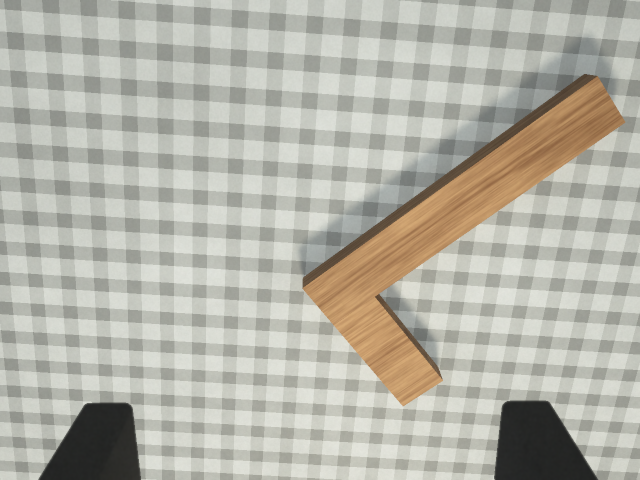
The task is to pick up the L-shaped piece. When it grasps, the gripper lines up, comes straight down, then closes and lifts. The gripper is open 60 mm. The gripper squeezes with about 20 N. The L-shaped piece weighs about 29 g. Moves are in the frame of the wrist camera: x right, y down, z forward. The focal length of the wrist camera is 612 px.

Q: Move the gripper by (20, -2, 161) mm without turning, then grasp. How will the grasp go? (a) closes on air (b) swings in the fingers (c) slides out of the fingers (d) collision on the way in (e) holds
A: e

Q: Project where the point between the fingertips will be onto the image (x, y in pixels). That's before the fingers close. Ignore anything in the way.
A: (366, 312)

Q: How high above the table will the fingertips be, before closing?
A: 6 mm

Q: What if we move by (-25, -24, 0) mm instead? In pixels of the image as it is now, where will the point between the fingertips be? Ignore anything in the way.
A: (167, 300)

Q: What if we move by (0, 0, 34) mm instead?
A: (318, 391)
